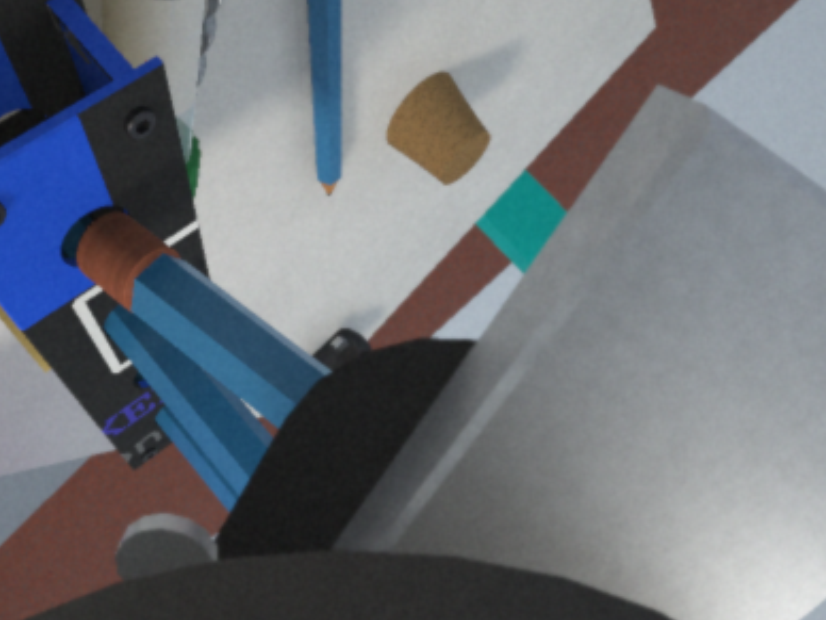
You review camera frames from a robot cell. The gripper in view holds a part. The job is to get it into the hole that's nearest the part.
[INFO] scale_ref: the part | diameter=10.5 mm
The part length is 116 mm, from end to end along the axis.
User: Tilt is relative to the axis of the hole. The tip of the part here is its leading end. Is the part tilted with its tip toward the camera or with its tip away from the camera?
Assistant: It's tilted 8° with its tip away from the camera.
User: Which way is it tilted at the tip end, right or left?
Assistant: left
